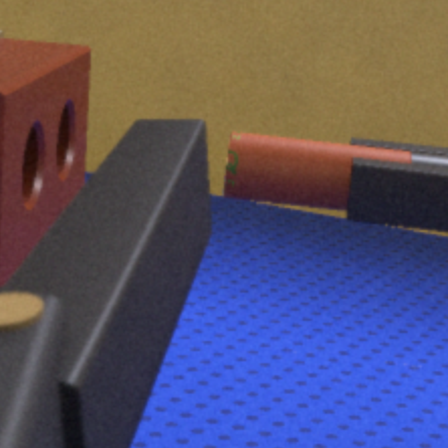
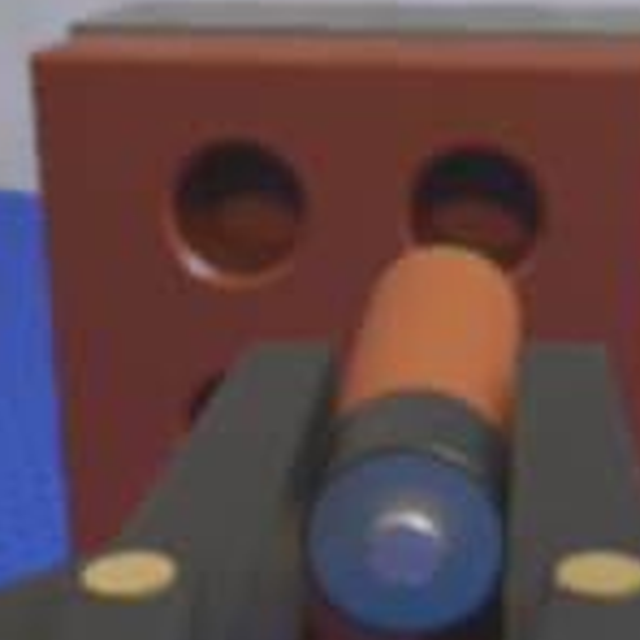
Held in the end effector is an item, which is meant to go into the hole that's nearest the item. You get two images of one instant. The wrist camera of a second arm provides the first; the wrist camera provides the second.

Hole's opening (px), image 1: (66, 140)
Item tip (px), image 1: (227, 164)
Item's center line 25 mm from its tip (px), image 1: (343, 177)
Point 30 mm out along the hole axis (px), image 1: (208, 152)
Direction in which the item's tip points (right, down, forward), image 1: [-0.99, -0.11, -0.09]
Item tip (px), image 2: (443, 318)
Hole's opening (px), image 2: (473, 218)
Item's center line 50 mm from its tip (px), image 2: (405, 544)
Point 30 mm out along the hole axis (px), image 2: (448, 284)
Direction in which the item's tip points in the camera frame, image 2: [0.00, -0.34, 0.94]
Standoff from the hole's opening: 34 mm
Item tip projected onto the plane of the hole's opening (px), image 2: (473, 238)
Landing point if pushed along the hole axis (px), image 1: (66, 150)

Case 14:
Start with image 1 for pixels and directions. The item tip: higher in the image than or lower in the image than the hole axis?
Lower

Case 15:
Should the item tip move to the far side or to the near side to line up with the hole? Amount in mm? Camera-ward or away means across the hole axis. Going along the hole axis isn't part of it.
0 mm

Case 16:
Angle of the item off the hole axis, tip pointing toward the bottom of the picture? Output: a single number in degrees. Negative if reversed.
-1

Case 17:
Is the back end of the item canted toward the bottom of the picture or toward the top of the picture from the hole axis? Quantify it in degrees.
Down, 1 deg

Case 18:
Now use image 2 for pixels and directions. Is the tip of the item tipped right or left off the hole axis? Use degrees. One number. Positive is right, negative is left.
-3

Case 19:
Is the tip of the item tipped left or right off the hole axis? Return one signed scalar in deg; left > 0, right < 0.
3
